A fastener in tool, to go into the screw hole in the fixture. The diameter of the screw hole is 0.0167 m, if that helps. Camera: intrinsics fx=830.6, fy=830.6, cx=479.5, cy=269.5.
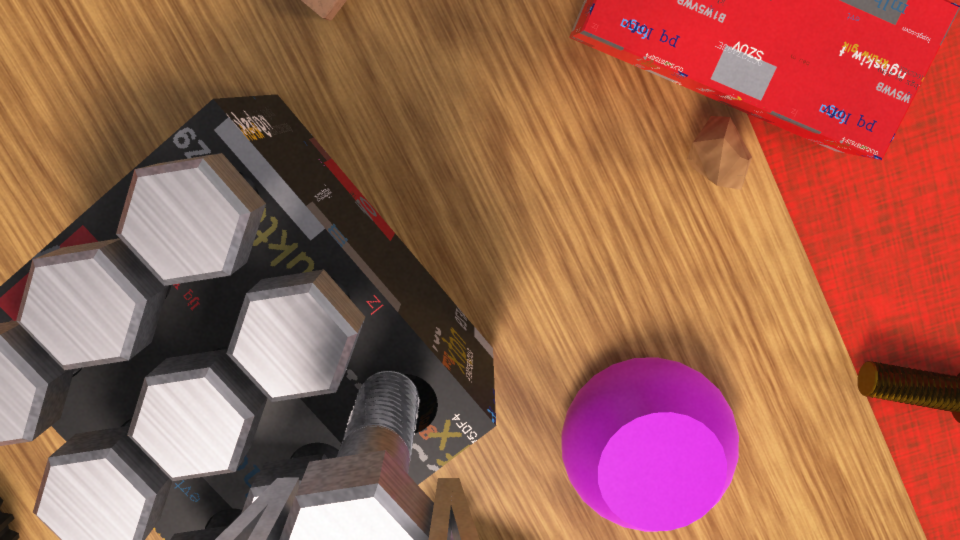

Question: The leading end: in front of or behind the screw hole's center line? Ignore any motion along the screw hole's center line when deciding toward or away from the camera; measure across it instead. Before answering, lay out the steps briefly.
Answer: Leading end at (388, 397), screw hole at (405, 404)
Gap along the axis ≈ 0.3 mm
Pushed straight in, it lands at (389, 397)
Its miss has a component of 2.8 px toward the viewer
Scale that way ≈ 3.64 px/mm
Offset = 2.8 / 3.64 = 0.8 mm
So: in front
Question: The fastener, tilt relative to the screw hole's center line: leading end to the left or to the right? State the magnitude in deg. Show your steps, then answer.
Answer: Leading end at (388, 397)
50 mm back along its center line: (365, 494)
If it were straight, that would be at (361, 492)
The difference has a component of 4.4 px to the right
At about 5.06 px/mm, that's 4.4 / 5.06 = 0.9 mm
Its back end leans asin(0.9 / 50) = 1° that way, so its leading end points to the left
So: left, 1°
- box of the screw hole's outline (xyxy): [373, 374, 437, 434]
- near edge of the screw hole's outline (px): (413, 375)
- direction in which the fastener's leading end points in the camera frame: [-0.01, -0.24, 0.97]
